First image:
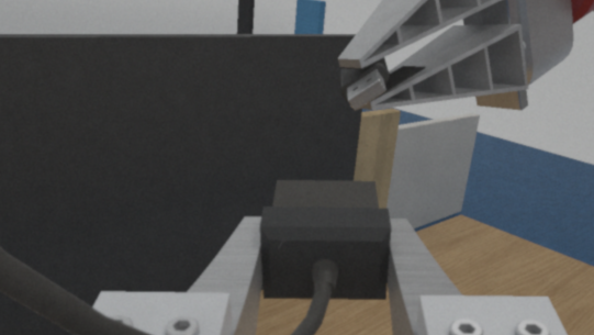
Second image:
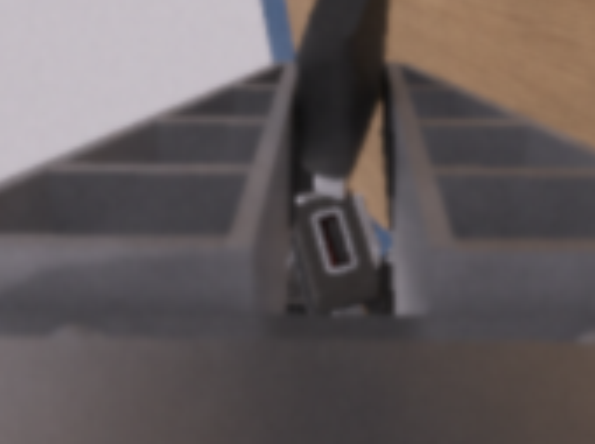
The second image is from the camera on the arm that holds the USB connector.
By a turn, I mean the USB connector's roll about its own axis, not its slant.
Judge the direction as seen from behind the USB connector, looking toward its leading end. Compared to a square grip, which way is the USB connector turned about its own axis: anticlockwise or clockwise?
Clockwise

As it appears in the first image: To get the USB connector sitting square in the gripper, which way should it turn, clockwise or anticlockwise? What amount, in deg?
Clockwise, 19°

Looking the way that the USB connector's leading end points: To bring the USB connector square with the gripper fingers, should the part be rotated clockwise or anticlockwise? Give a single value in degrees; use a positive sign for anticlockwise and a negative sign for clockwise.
19

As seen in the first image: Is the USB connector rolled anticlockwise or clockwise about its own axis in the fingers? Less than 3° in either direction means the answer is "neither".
Anticlockwise
